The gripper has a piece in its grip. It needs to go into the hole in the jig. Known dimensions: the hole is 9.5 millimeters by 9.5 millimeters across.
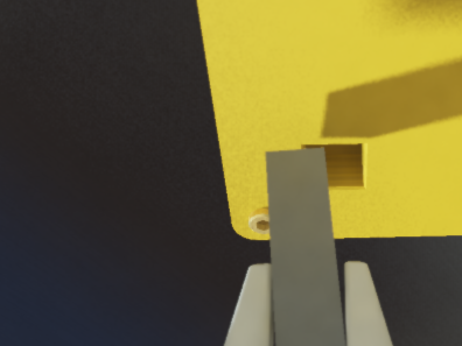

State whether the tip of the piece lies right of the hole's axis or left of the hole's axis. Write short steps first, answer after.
Tip at (295, 166), hole at (334, 167)
Gap along the axis ≈ 7.0 mm
Pushed straight in, it lands at (296, 134)
Its miss has a component of 37.8 px left
Scale that way ≈ 6.46 px/mm
Offset = 37.8 / 6.46 = 5.9 mm
=> left
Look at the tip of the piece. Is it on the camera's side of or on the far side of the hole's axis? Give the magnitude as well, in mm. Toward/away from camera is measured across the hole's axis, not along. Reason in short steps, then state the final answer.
Tip at (295, 166), hole at (334, 167)
Gap along the axis ≈ 7.0 mm
Pushed straight in, it lands at (296, 134)
Its miss has a component of 33.2 px towards the camera
Scale that way ≈ 4.69 px/mm
Offset = 33.2 / 4.69 = 7.1 mm
=> camera's side, 7.1 mm
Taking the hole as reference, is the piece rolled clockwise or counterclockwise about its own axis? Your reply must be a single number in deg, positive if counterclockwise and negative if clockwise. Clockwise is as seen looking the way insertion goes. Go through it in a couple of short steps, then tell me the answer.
Across its tip, its midline runs from (267, 168) to (324, 164)
Matched to the hole, that would run from (267, 168) to (324, 164)
So it's rolled about 0°
=> 0
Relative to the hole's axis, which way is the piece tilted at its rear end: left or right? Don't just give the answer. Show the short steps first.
Tip at (295, 166)
20 mm back along its center line: (305, 284)
If it were straight, that would be at (294, 274)
The difference has a component of 10.9 px right
At about 7.65 px/mm, that's 10.9 / 7.65 = 1.4 mm
Its rear end leans asin(1.4 / 20) = 4° that way, so its tip points left
=> right
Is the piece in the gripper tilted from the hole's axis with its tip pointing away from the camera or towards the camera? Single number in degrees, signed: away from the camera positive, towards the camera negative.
-7
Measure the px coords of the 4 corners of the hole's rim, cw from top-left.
(303, 146), (364, 145), (363, 187), (305, 189)
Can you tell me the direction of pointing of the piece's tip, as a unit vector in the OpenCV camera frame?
[-0.10, -0.82, 0.57]
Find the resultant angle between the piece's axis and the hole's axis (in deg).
8°
